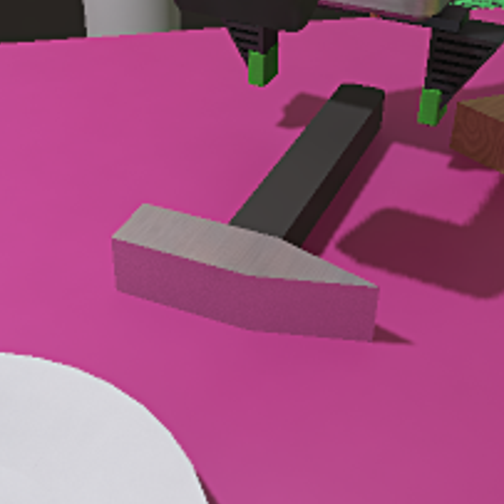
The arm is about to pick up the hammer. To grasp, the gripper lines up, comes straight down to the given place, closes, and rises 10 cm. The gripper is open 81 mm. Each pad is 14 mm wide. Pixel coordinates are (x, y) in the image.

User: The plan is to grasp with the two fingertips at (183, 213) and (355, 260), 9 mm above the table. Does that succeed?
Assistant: Yes.
